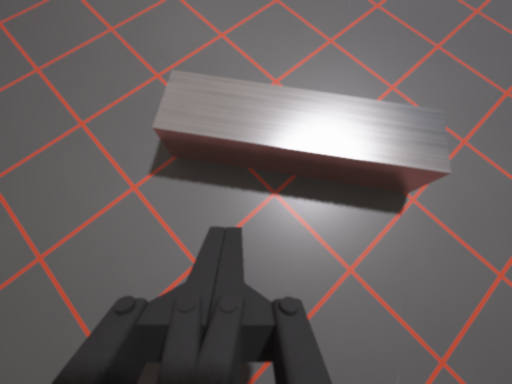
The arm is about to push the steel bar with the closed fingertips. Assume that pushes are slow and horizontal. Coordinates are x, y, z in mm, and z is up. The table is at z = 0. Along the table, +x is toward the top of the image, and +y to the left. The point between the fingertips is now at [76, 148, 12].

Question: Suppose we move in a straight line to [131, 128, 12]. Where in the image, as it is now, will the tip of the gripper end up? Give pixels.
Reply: [269, 129]

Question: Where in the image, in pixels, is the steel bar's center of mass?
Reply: [297, 135]

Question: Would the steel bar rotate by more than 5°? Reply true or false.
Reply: true

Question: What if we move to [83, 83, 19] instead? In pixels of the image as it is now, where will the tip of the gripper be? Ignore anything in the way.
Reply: [381, 221]
